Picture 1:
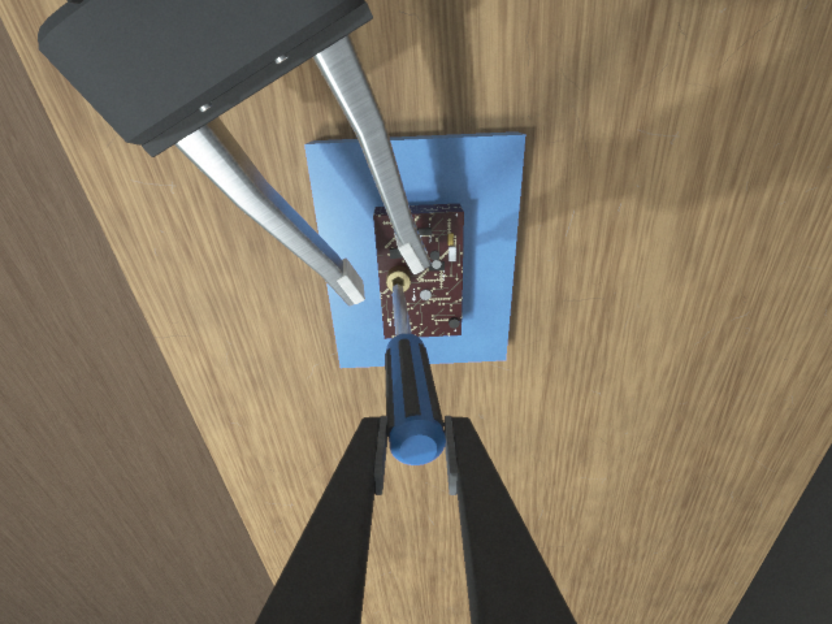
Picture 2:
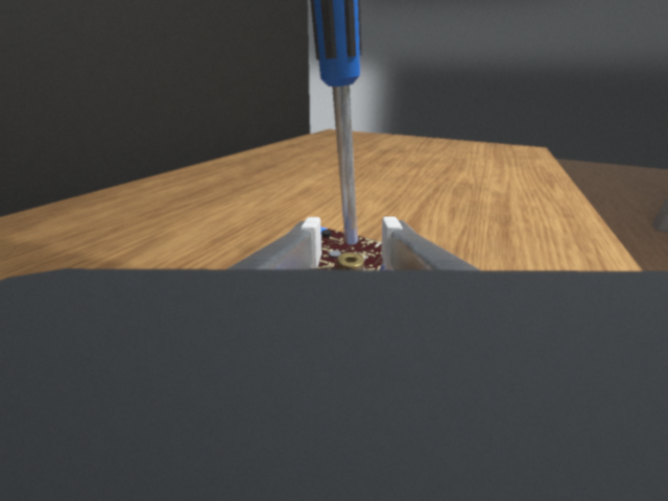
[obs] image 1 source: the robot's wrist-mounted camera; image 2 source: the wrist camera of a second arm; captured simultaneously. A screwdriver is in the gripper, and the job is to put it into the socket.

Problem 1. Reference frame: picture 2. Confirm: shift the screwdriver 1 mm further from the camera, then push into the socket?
Not yet. Tilt the screwdriver's back end 5.9° to the right and 4.5° further from the camera, pivoting on its tip. Roll it 2.2° anticlockwise, as seen from its back end. Then make that move, and guide it straight in.
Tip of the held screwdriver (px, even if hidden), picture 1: (397, 289)
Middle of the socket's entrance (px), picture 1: (398, 282)
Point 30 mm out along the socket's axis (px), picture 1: (397, 304)
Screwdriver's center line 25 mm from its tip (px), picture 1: (399, 303)
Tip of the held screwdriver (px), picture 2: (351, 241)
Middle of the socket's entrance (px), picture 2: (350, 258)
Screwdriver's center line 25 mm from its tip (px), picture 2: (348, 201)
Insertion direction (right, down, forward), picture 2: [-0.02, 0.87, 0.49]
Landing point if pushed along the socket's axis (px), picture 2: (350, 259)
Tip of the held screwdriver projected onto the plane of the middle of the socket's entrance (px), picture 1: (398, 281)
